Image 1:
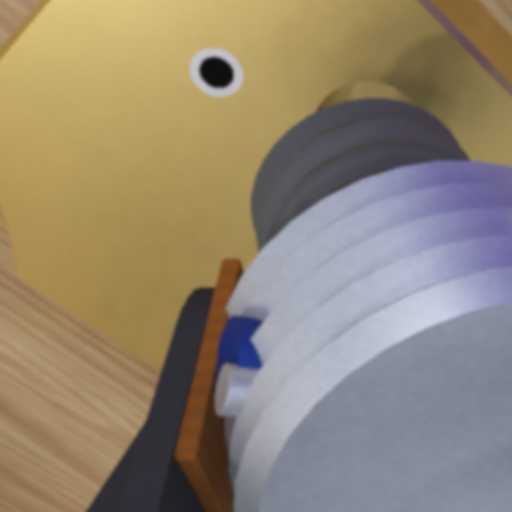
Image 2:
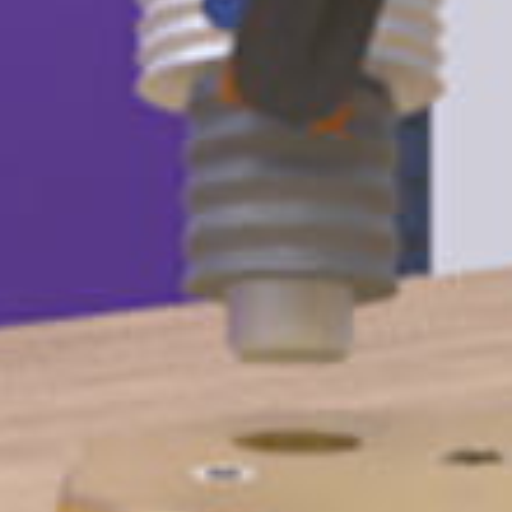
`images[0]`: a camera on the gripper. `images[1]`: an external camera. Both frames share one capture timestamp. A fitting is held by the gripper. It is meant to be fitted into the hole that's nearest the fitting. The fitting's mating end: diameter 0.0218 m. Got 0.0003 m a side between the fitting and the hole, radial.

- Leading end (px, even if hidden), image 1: (348, 165)
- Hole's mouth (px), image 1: (369, 133)
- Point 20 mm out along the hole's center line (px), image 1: (358, 186)
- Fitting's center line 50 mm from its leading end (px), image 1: (429, 349)
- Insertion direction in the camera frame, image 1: [0.00, -0.52, 0.85]
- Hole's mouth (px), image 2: (298, 442)
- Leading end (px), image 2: (290, 357)
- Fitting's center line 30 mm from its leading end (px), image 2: (290, 184)
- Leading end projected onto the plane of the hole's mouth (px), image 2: (290, 444)
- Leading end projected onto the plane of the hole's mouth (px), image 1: (357, 127)

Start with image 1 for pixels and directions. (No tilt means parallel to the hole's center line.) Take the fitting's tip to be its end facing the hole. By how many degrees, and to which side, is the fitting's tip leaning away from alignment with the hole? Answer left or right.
18 degrees, left

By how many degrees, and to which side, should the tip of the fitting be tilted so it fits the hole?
18° to the right

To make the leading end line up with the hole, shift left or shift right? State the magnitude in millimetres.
Right, 2.5 mm

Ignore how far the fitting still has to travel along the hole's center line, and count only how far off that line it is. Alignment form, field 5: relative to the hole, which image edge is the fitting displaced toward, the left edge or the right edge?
Left edge

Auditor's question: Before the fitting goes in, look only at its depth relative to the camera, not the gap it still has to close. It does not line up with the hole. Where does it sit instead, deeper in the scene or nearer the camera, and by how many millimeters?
Nearer the camera, 0.8 mm

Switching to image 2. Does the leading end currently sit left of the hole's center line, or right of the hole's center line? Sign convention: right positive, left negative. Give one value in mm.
-1.3

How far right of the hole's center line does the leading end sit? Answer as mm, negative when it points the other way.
-1.3
